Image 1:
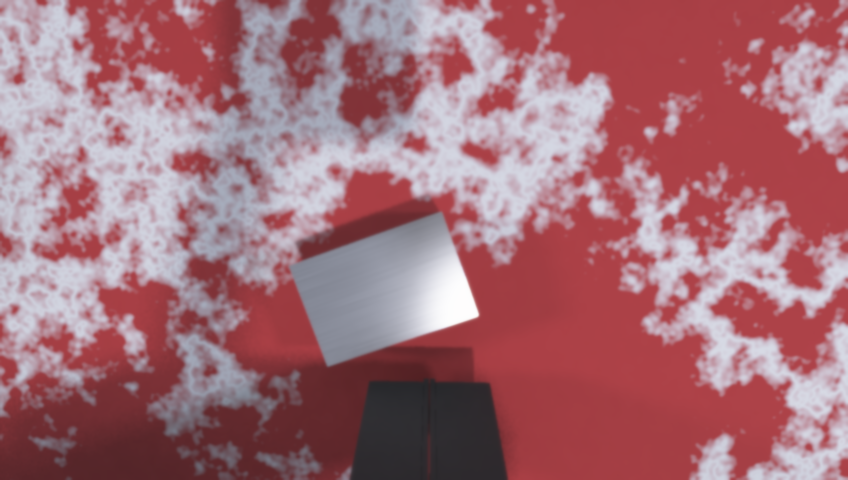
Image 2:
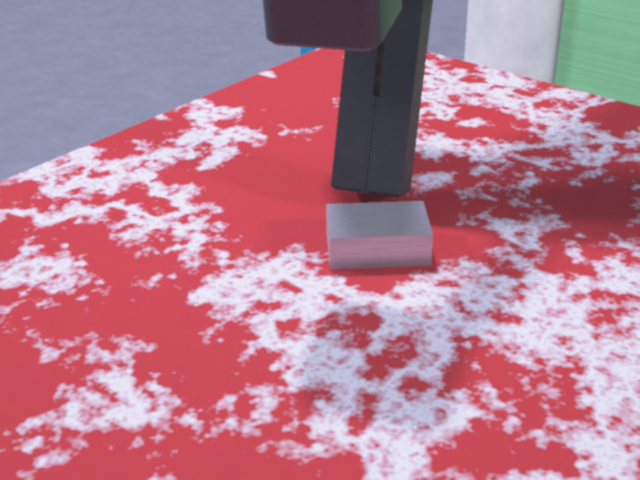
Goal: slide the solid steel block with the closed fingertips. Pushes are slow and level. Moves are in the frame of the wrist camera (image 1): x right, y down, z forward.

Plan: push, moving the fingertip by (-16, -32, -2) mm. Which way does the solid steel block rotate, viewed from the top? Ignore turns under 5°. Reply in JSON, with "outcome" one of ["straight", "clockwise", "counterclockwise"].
{"outcome": "clockwise"}

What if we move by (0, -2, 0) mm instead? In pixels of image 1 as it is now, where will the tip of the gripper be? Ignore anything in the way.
(429, 396)
